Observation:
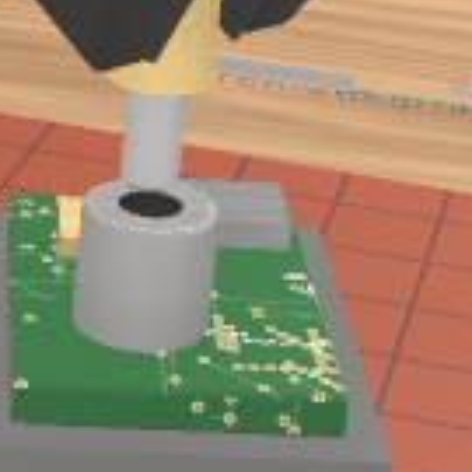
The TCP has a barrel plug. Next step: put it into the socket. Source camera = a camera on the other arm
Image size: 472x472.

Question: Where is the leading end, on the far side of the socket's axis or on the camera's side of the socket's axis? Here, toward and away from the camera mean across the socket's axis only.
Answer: far side
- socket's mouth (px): (150, 204)
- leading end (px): (148, 184)
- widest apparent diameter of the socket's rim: 66 px
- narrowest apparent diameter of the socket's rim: 26 px
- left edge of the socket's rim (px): (118, 201)
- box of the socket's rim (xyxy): [118, 191, 183, 218]
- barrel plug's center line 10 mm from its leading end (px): (157, 85)
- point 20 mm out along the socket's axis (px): (170, 3)
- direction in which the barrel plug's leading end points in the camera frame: [-0.09, 0.95, 0.29]
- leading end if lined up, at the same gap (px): (152, 191)
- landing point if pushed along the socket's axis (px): (147, 198)
